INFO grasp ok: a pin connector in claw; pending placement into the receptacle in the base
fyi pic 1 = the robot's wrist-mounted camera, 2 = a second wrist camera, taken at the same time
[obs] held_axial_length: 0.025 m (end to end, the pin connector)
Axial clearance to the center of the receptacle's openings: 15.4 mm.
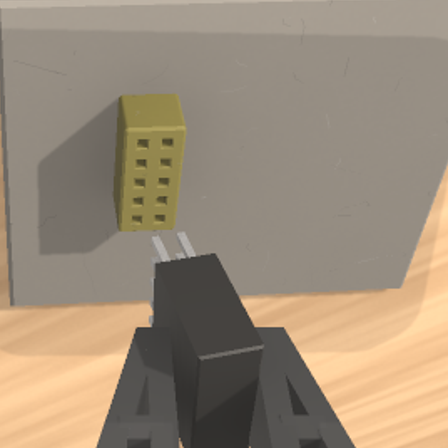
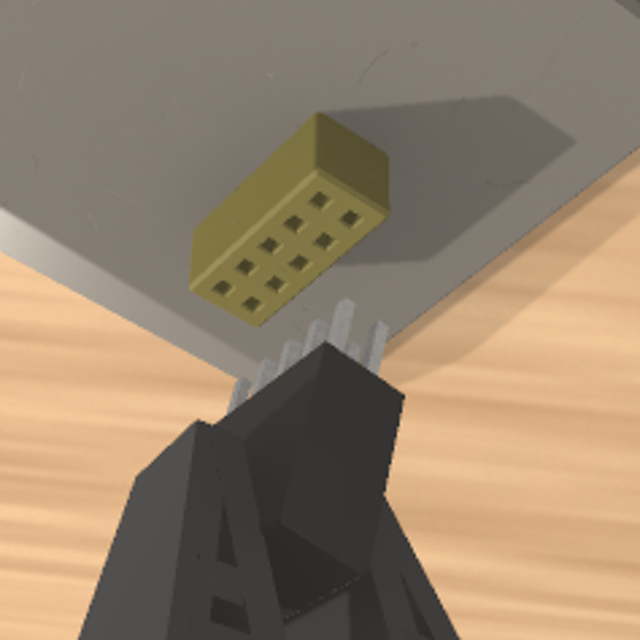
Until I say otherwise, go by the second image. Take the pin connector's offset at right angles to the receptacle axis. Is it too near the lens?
Yes
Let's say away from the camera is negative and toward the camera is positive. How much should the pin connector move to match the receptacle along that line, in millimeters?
-3 mm
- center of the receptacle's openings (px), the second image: (285, 255)
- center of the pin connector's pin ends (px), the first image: (165, 278)
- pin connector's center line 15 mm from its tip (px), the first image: (199, 351)
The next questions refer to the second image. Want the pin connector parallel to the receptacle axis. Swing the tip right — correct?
no
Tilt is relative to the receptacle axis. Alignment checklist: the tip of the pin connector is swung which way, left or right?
right
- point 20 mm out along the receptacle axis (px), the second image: (280, 421)
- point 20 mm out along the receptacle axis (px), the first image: (170, 281)
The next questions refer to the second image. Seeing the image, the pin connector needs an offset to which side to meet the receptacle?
The left
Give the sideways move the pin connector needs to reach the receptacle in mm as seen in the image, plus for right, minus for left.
-2 mm
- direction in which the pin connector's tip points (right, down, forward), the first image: [-0.23, -0.67, 0.71]
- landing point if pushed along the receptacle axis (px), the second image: (311, 228)
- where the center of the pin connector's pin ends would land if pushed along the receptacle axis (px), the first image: (151, 204)
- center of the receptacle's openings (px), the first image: (151, 183)
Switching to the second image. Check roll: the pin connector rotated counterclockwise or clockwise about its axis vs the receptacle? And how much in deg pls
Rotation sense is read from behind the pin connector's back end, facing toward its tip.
1.5° counterclockwise
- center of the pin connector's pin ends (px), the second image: (309, 355)
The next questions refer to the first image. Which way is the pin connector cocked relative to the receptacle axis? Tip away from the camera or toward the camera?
away
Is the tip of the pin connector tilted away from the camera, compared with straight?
Yes
